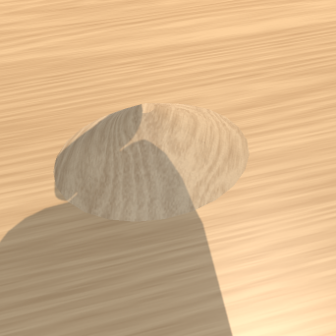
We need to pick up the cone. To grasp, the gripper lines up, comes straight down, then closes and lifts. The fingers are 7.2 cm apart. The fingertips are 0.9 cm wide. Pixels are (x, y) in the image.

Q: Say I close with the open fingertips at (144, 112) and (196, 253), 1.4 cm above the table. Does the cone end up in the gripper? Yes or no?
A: No
